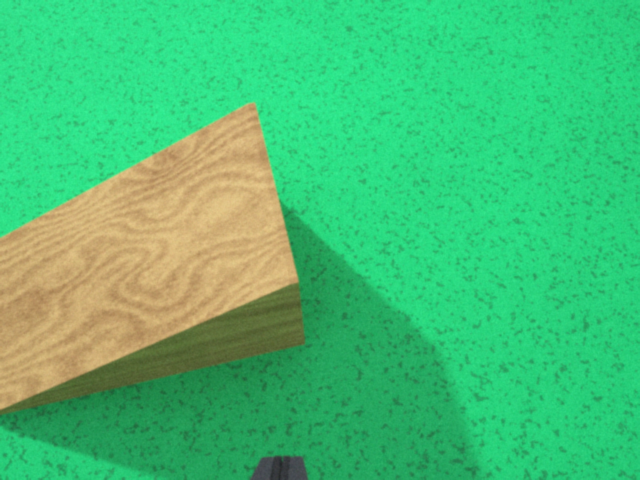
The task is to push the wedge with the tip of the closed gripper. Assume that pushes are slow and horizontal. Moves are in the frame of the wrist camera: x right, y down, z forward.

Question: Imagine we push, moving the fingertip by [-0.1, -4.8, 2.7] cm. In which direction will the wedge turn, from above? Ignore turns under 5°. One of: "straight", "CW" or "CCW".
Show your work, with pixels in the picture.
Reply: The push goes from [282, 463] to [283, 247].
In the picture, it goes mostly up.
The center of mass is at [177, 261]. Projected to the push's height, it's at [163, 232].
The push's line passes right of the center of mass.
Pushing up, right of the center of mass, turns it counterclockwise.
Answer: CCW
